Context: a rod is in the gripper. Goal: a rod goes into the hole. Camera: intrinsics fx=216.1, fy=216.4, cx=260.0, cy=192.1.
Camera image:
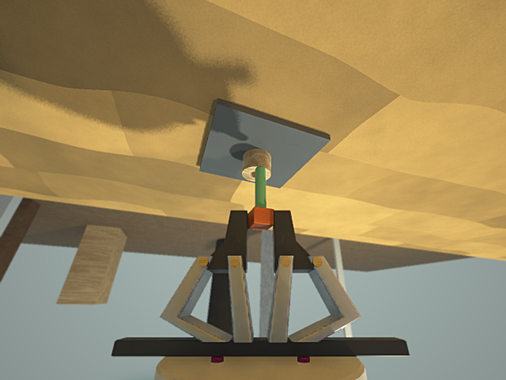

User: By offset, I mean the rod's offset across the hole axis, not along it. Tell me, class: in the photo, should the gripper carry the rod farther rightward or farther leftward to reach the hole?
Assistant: It should carry it farther leftward.

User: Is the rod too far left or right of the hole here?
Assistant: right

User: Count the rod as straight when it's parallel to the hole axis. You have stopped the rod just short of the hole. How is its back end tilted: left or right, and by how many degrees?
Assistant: Right, 1.8°

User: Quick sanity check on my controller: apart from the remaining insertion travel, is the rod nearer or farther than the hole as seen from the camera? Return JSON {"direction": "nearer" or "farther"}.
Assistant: {"direction": "nearer"}
